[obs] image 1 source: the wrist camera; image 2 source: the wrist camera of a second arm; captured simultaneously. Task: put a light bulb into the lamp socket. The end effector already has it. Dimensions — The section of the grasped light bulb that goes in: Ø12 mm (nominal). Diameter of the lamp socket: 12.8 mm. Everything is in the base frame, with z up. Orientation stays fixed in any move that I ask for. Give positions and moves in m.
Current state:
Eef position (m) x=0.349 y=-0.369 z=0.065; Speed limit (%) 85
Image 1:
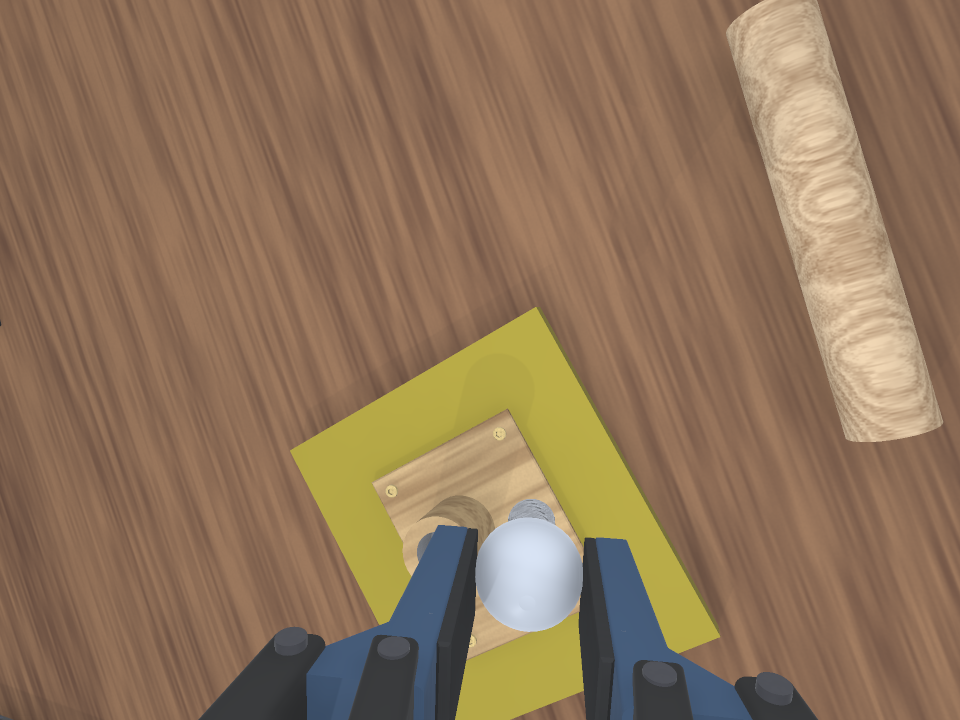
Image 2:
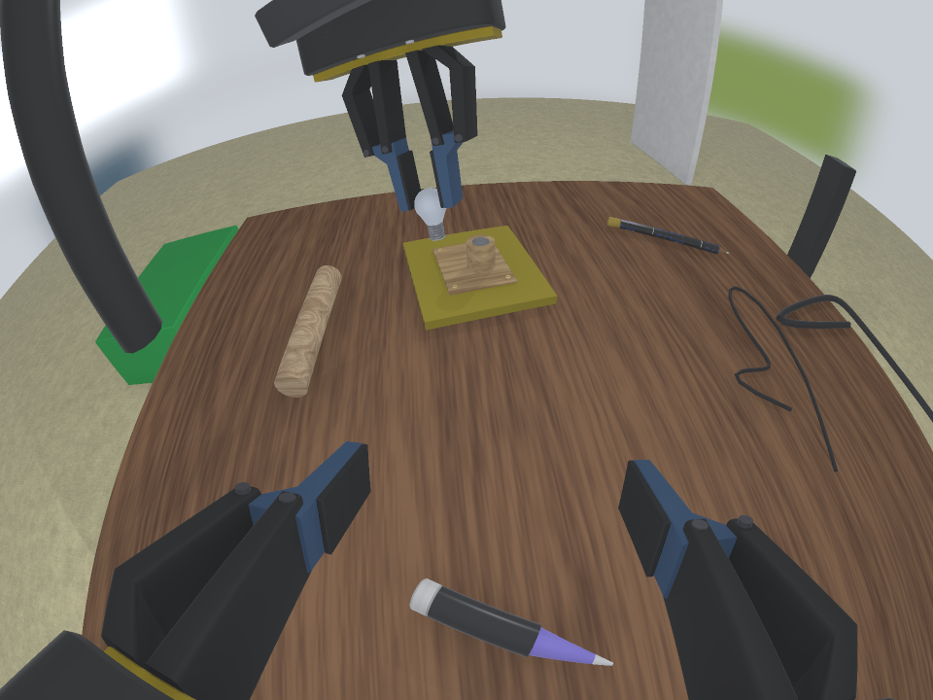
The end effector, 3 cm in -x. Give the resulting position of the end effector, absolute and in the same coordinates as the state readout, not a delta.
x=0.319 y=-0.369 z=0.065
